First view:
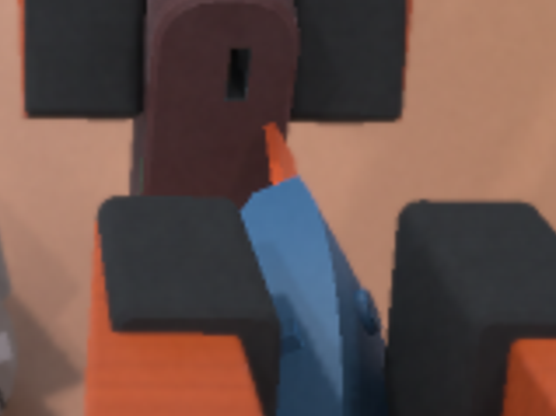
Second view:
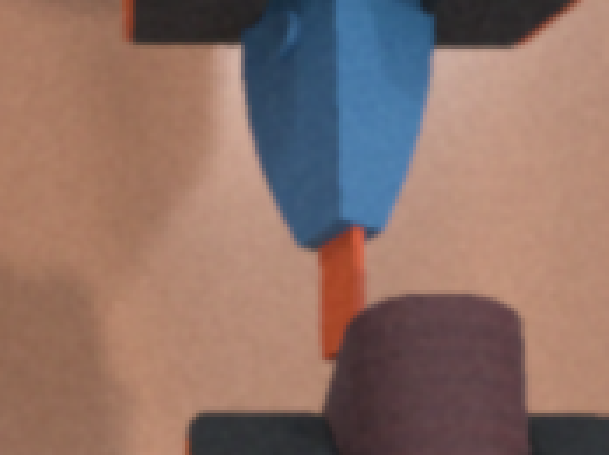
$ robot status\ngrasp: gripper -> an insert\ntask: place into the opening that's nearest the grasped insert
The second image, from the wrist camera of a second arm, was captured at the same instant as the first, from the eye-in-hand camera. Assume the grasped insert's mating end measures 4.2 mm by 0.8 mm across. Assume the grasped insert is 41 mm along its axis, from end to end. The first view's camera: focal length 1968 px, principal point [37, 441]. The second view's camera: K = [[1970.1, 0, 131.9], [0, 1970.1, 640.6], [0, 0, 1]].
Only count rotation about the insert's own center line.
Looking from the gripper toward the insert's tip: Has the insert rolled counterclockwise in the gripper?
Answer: Yes
